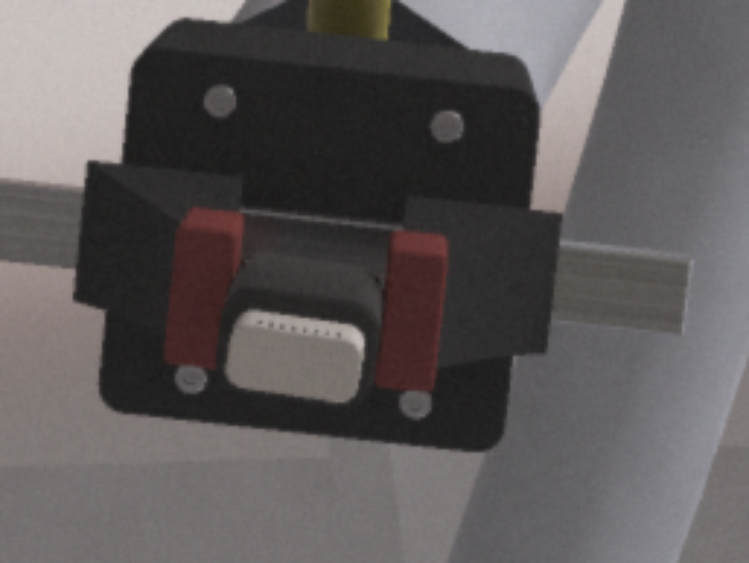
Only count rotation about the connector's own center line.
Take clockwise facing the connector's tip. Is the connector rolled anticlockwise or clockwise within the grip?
Clockwise
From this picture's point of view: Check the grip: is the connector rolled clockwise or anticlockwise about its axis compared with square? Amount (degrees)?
Clockwise, 2°
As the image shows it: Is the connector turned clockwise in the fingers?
Yes
